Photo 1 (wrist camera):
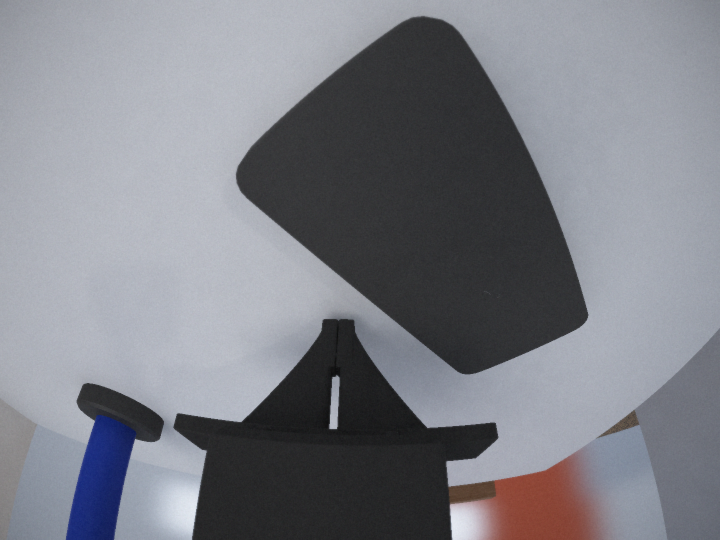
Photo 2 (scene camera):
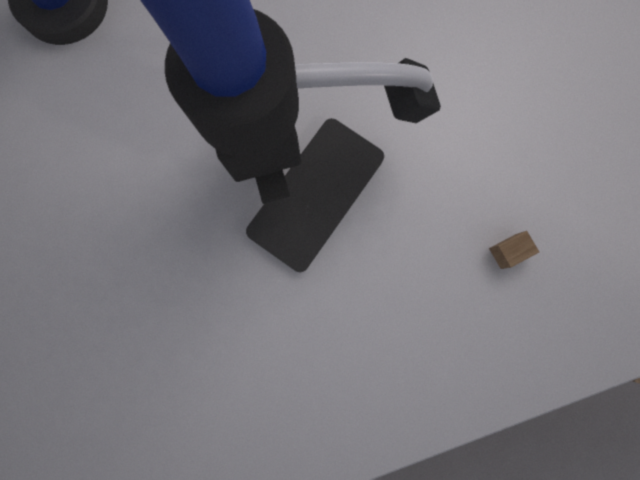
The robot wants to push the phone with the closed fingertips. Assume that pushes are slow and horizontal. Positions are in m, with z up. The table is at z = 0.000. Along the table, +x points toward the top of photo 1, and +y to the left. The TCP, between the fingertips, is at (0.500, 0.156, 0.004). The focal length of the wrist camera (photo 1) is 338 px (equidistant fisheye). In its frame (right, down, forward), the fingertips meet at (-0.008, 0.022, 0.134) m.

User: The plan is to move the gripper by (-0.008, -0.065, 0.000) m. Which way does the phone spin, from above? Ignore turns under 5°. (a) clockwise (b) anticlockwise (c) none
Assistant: b

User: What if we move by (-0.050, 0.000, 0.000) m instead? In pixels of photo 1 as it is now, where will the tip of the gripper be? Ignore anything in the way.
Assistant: (343, 381)
